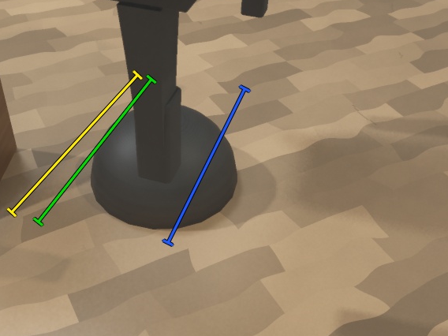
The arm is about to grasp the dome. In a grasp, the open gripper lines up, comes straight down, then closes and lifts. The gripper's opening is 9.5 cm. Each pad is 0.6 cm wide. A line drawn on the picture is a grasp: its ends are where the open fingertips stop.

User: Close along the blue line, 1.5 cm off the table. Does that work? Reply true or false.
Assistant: false
